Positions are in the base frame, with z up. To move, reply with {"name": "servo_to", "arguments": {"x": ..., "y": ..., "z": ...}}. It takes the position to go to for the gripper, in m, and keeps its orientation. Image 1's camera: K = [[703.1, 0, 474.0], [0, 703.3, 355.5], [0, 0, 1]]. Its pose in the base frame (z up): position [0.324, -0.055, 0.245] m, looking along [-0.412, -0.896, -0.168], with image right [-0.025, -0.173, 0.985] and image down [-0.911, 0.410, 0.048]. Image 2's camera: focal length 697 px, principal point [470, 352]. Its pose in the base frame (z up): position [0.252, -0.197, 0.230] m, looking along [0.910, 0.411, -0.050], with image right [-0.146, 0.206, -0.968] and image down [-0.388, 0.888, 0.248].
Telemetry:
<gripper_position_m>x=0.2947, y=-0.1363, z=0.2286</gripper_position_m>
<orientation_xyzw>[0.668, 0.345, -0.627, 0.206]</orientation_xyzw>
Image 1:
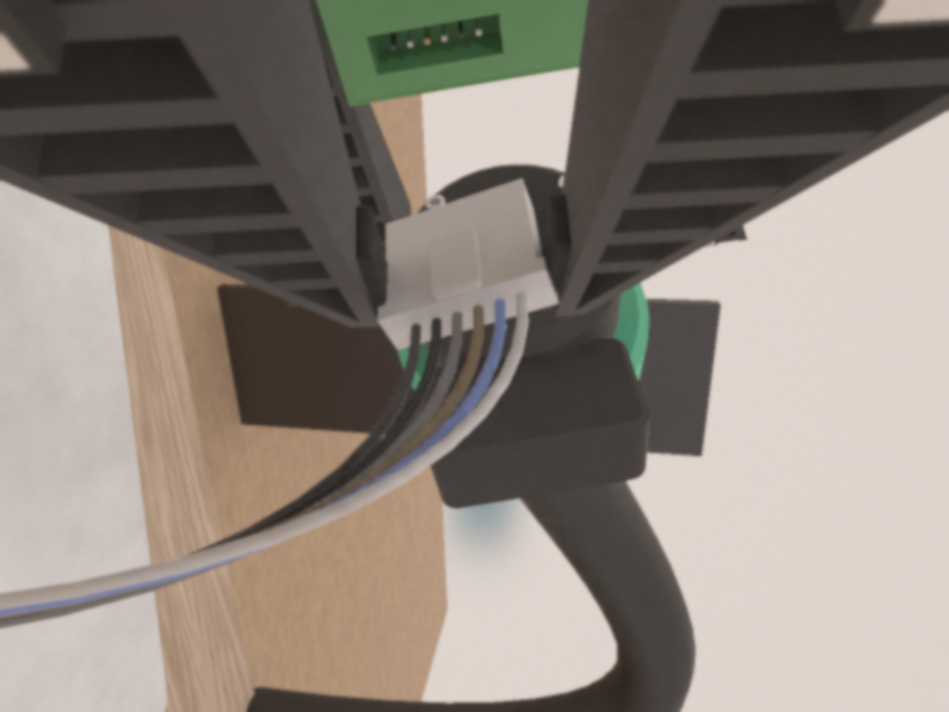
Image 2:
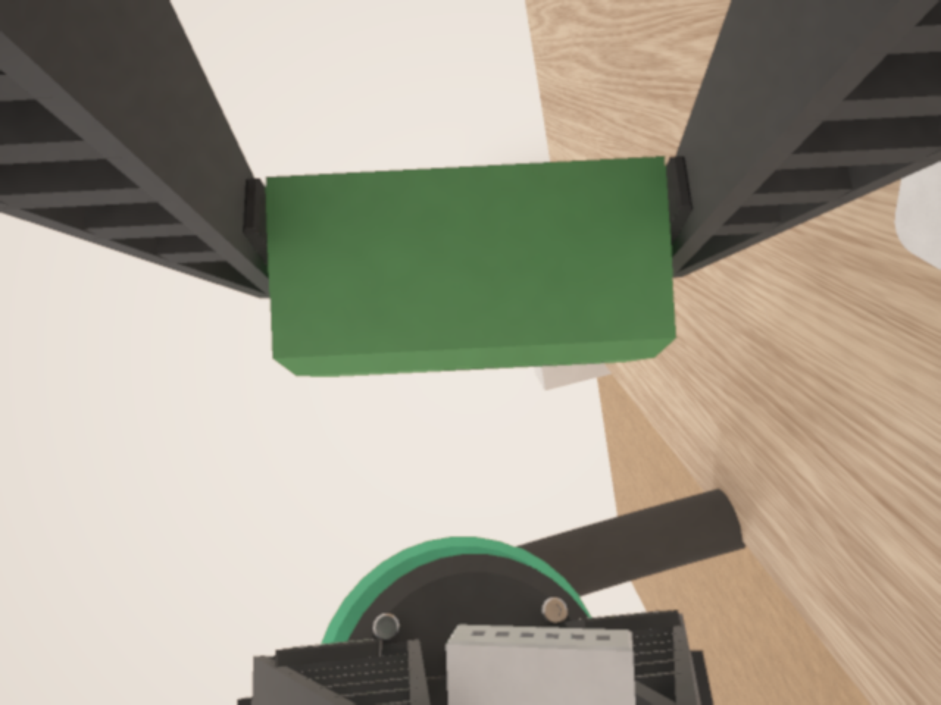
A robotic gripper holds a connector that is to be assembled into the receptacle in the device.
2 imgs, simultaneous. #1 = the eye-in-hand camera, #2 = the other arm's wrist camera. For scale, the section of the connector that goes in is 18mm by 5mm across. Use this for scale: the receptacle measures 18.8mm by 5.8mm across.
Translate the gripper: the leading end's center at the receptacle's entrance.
{"name": "servo_to", "arguments": {"x": 0.3143, "y": -0.1560, "z": 0.2220}}
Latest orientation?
[0.668, 0.345, -0.627, 0.206]
